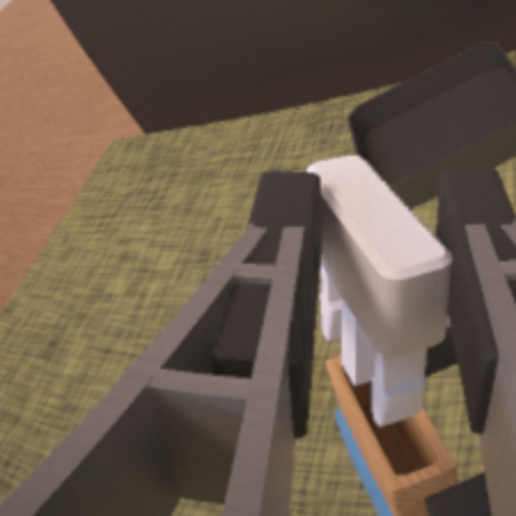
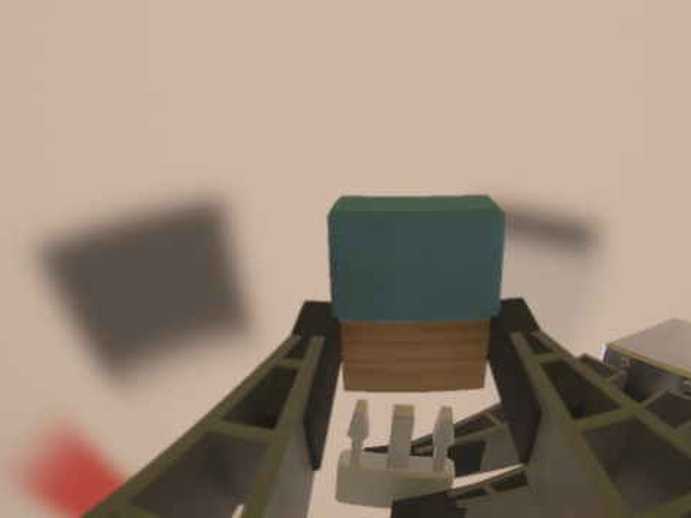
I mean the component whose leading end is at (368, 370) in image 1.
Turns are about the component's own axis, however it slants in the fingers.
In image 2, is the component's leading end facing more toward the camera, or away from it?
Toward
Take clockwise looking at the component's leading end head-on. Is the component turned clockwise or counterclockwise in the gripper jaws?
Clockwise
